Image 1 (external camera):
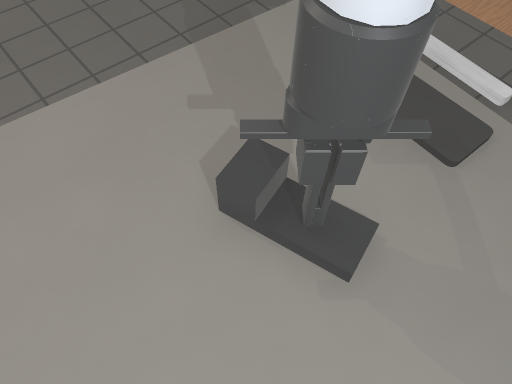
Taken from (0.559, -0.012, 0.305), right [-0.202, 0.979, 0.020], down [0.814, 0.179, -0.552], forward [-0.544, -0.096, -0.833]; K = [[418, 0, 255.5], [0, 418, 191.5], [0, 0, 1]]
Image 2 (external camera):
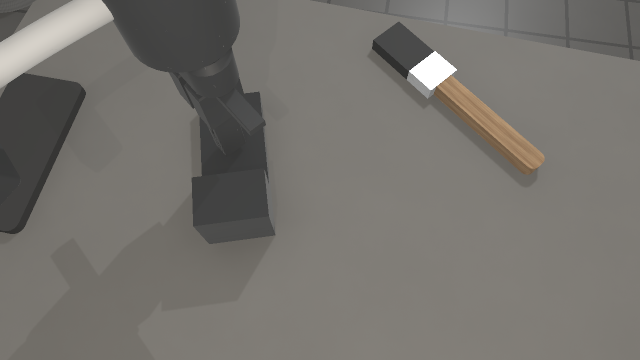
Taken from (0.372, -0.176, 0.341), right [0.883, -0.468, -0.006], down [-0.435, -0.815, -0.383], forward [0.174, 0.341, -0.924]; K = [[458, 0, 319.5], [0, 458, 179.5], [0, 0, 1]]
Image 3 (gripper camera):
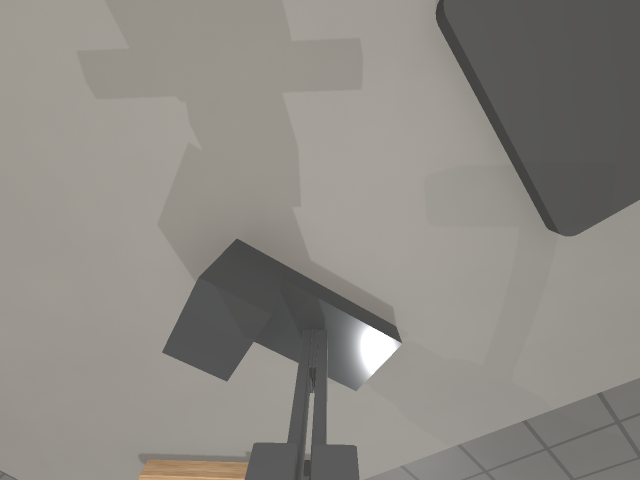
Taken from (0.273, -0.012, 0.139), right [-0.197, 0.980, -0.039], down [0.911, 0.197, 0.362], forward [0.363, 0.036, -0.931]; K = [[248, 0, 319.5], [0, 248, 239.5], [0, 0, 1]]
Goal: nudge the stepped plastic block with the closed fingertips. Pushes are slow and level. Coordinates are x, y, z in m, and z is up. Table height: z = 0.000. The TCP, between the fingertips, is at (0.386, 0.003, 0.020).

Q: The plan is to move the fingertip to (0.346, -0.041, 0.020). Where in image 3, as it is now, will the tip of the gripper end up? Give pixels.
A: (251, 272)

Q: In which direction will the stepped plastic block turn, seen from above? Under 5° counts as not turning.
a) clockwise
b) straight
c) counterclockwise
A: c

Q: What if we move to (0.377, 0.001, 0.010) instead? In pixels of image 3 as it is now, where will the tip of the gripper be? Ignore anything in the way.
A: (315, 319)

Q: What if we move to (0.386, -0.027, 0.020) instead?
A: (268, 332)
